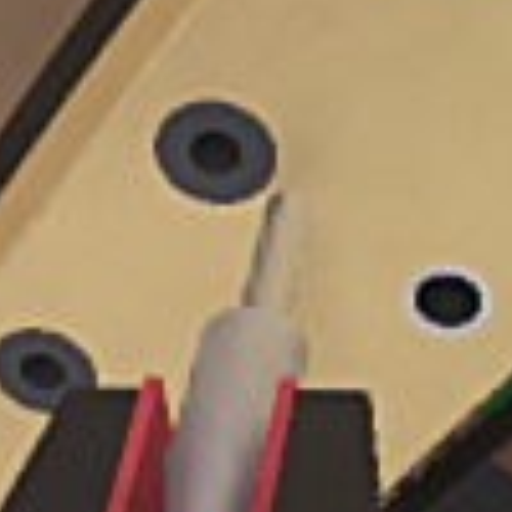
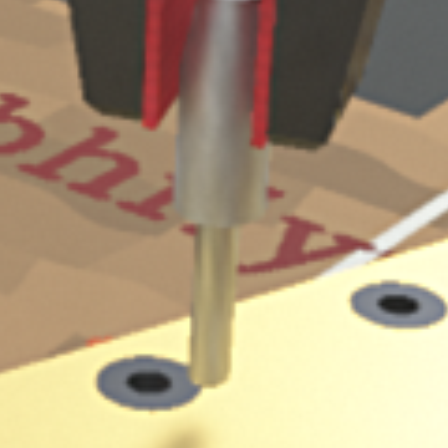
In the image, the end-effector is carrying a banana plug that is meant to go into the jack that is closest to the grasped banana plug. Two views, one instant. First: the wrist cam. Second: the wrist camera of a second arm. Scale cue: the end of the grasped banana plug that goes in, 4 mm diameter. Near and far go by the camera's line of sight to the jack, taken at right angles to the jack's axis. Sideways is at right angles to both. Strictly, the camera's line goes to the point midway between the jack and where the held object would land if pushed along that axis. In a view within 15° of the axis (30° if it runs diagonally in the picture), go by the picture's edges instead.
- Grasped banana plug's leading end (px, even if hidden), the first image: (290, 207)
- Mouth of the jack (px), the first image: (215, 153)
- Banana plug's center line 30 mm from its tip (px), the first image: (226, 462)
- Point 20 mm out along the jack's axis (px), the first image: (166, 303)
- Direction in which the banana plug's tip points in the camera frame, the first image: [0.02, -0.71, 0.71]
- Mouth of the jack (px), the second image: (149, 383)
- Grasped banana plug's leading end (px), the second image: (208, 380)
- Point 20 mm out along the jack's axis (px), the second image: (158, 192)
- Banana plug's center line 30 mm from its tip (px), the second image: (227, 77)
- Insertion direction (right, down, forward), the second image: [-0.05, 0.81, 0.58]
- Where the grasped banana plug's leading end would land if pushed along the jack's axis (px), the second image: (206, 411)
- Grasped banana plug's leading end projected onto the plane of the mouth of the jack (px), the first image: (296, 183)
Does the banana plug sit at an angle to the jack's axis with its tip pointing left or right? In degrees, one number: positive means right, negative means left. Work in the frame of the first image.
0.0
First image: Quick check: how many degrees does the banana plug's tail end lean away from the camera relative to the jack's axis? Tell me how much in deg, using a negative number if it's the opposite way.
0.3
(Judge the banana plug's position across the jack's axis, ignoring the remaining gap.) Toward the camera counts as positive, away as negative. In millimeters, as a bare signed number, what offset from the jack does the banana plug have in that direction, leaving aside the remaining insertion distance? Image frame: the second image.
5
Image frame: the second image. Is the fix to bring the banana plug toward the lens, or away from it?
Away from the lens, 5 mm.
